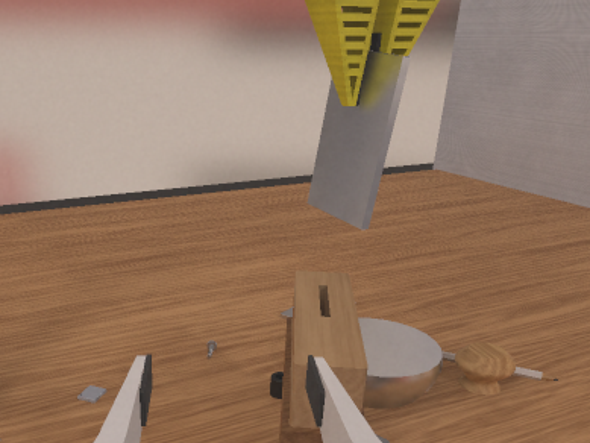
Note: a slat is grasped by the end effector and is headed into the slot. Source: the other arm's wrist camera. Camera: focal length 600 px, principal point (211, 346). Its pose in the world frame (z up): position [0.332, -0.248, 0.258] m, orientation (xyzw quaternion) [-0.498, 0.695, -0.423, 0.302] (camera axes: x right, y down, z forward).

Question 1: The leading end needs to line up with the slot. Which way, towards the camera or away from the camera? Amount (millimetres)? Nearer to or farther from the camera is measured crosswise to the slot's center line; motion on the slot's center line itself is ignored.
0.6 mm towards
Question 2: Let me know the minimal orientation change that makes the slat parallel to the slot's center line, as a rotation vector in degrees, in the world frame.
[-6, 3, 0]
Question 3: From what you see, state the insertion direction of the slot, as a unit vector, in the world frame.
[0.00, 0.00, -1.00]
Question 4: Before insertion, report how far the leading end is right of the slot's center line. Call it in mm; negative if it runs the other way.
+2.0
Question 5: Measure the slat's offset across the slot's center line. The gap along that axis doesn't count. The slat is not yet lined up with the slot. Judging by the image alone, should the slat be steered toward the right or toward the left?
Toward the left
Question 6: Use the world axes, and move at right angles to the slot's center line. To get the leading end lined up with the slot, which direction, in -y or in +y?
+y
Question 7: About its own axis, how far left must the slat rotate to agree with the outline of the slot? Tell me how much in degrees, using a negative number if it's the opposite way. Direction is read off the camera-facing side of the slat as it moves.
+36
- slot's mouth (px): (324, 300)
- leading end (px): (336, 215)
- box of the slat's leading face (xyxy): [307, 203, 368, 229]
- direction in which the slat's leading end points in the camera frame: [-0.12, 0.87, 0.47]
